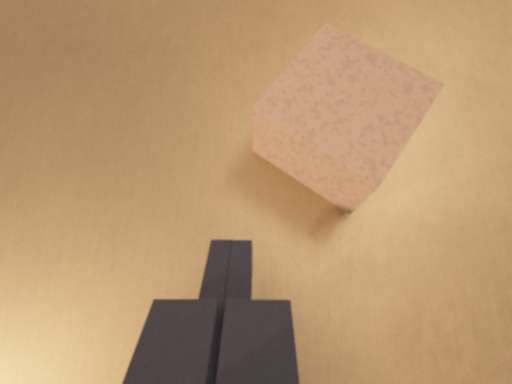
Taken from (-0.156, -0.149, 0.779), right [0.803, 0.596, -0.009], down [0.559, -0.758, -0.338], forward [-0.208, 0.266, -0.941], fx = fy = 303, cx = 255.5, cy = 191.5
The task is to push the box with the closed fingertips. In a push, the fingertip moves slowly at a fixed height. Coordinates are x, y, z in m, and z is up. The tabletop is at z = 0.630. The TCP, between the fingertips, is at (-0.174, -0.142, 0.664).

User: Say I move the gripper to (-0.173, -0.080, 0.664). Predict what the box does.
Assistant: It slides along with almost no turn.
